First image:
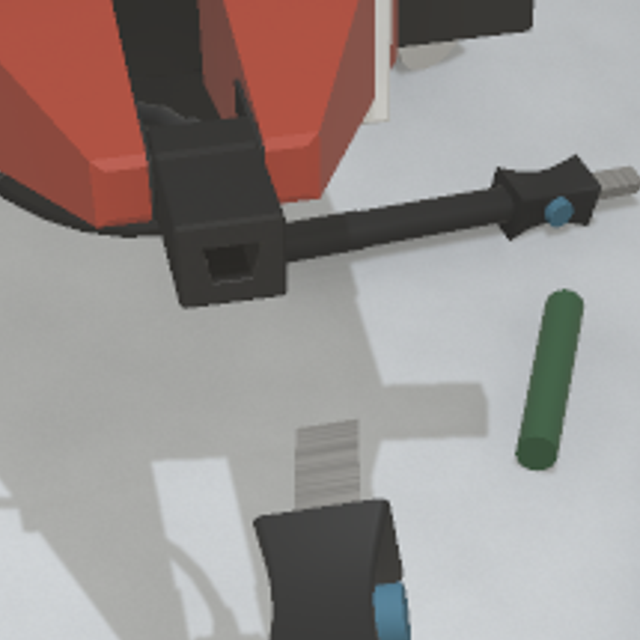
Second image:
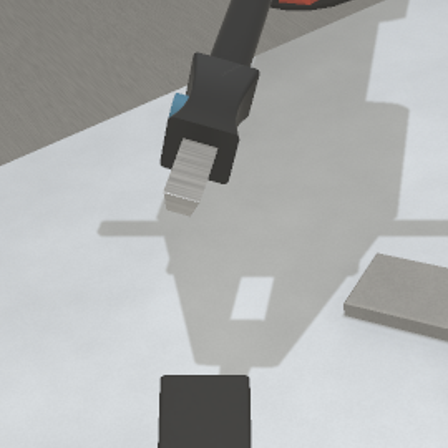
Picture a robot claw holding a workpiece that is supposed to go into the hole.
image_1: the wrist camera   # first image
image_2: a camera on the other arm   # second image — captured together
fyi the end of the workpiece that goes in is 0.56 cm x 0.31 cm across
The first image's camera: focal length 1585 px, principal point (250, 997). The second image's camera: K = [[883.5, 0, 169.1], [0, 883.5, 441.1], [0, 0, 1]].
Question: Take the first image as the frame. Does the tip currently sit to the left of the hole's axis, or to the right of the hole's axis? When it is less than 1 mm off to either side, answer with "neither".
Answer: right
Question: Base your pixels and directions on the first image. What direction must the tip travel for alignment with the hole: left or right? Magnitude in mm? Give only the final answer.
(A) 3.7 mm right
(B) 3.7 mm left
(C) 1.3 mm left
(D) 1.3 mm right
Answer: B
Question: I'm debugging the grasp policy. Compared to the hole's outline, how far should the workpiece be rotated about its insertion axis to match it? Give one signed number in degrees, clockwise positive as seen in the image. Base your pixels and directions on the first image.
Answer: 10°
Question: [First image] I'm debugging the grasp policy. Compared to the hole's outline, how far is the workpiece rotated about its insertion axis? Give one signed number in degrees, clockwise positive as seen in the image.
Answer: -10°
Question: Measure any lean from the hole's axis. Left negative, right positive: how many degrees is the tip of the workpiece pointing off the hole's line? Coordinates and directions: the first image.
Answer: 13°
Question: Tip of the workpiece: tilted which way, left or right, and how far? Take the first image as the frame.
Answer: 13° to the right
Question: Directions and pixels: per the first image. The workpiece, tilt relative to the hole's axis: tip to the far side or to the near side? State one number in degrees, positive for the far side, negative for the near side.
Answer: -5
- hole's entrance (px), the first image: (232, 263)
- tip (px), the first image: (330, 436)
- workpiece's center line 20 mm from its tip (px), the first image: (329, 605)
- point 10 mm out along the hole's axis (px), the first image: (247, 314)
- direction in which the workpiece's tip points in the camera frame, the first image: [0.03, -0.87, 0.49]
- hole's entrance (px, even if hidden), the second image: (204, 391)
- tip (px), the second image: (179, 205)
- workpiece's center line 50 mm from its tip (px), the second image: (239, 33)
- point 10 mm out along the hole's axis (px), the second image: (205, 328)
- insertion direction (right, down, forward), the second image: [-0.02, 0.87, -0.49]
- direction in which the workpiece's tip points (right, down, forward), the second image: [-0.22, 0.78, -0.59]
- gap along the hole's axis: 32.4 mm
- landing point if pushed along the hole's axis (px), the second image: (175, 390)
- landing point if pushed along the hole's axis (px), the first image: (269, 256)
